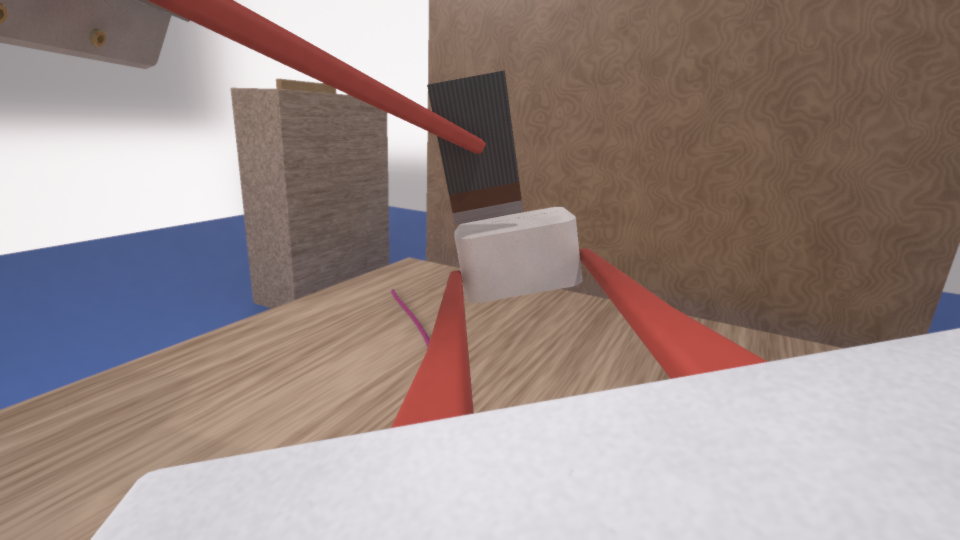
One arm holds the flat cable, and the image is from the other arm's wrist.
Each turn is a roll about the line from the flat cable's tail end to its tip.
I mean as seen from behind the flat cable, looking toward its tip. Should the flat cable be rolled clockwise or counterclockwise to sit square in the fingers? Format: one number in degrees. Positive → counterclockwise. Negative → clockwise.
0
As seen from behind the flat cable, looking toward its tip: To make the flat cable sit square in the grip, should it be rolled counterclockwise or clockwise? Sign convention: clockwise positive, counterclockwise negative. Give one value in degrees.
0
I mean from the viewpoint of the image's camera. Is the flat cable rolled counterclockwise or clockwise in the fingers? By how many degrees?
0°
